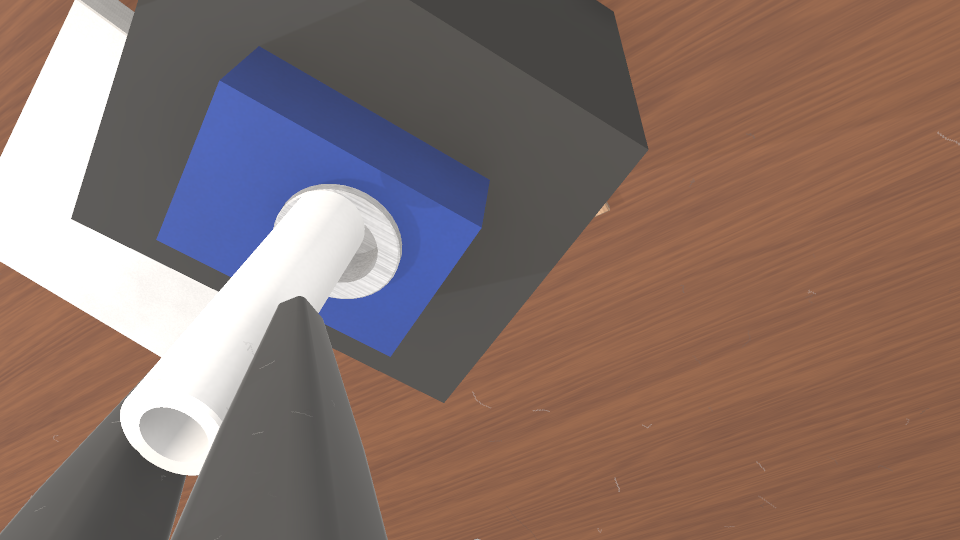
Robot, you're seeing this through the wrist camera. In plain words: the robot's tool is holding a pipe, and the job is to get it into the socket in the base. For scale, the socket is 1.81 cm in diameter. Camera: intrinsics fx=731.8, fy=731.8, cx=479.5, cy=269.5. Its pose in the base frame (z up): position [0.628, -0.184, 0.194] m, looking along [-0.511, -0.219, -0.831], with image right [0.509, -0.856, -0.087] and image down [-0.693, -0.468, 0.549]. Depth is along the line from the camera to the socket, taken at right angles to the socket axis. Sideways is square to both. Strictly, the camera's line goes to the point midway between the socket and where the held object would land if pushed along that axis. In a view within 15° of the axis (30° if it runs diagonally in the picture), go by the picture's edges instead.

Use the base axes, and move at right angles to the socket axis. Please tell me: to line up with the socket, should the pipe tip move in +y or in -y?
-y
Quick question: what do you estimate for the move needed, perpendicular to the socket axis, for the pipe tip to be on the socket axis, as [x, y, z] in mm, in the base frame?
[-9.3, -3.8, 0.0]
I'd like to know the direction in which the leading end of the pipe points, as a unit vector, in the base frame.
[-0.02, -0.08, -1.00]
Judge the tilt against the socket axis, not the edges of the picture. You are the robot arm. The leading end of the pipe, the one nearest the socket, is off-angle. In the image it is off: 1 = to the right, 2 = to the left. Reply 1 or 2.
1
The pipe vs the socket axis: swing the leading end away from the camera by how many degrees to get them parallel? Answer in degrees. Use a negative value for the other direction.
-1.2
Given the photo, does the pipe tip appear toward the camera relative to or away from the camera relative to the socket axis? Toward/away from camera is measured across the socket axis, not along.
Toward
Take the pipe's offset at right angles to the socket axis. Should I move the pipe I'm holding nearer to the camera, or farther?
I should move it farther.
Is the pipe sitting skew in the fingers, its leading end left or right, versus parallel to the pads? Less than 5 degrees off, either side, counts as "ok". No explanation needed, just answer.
ok
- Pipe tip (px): (328, 224)
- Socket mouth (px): (335, 247)
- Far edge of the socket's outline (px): (320, 277)
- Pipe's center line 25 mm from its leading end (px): (279, 290)
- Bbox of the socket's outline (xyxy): [294, 210, 377, 282]
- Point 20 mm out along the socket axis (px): (309, 302)
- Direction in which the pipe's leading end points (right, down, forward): [0.15, -0.50, 0.86]
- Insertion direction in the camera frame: [0.09, -0.55, 0.83]
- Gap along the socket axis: 7.4 mm
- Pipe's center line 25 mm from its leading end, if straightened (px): (289, 298)
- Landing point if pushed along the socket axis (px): (337, 206)
